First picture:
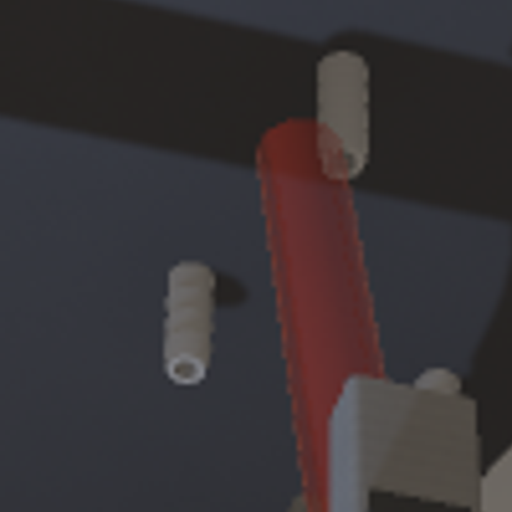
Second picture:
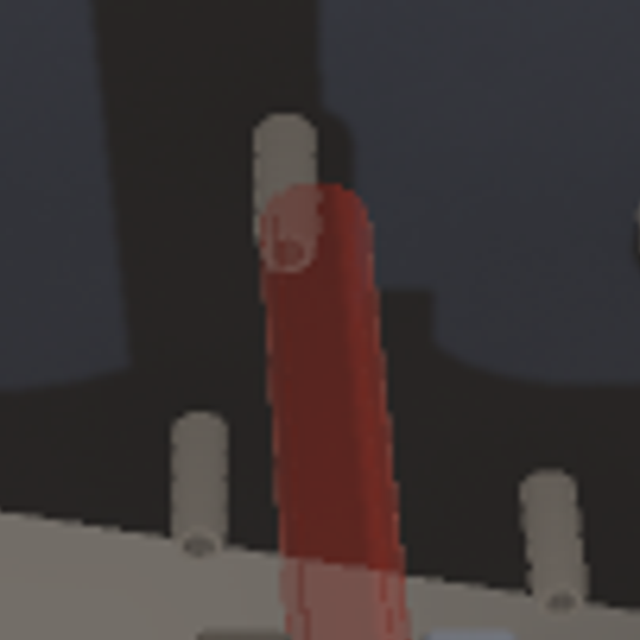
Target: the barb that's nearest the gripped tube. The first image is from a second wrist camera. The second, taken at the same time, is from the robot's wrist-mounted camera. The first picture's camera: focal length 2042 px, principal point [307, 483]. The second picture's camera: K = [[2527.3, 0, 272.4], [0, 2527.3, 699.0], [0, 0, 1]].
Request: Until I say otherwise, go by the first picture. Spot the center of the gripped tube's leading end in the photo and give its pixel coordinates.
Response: [299, 151]
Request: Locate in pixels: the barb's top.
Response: [343, 162]
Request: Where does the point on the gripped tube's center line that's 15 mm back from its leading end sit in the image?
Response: [318, 270]
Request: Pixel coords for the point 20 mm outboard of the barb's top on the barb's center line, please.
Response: [346, 323]
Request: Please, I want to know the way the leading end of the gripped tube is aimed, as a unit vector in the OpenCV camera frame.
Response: [-0.11, -0.73, 0.67]
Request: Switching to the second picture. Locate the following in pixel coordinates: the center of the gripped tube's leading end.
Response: [313, 219]
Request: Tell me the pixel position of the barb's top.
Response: [287, 252]
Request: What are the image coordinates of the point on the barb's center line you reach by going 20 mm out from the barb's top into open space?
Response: [292, 454]
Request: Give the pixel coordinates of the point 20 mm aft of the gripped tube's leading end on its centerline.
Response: [332, 448]
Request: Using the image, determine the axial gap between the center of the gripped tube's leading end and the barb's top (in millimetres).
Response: 2.2 mm
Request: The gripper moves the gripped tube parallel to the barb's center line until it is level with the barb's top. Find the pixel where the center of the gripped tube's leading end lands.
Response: [313, 198]
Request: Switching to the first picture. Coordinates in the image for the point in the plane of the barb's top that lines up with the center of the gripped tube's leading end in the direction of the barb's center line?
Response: [299, 134]
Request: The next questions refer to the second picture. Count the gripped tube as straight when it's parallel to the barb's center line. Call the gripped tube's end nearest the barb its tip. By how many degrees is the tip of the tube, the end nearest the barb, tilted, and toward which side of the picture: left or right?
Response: 2° to the left
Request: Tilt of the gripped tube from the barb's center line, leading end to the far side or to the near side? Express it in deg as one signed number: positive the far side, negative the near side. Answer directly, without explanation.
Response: -6
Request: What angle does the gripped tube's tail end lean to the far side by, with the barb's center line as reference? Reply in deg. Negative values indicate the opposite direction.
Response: 6
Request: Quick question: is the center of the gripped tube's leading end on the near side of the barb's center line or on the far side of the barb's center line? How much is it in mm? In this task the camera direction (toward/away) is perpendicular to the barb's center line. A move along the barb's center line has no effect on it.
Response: Near side, 4.4 mm
